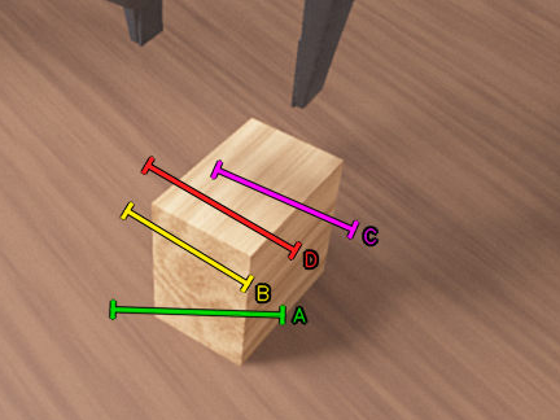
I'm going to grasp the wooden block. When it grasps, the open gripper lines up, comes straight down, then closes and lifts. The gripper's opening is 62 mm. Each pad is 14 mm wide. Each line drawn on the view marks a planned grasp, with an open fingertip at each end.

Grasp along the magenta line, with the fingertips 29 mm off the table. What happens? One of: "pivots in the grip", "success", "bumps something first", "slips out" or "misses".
success
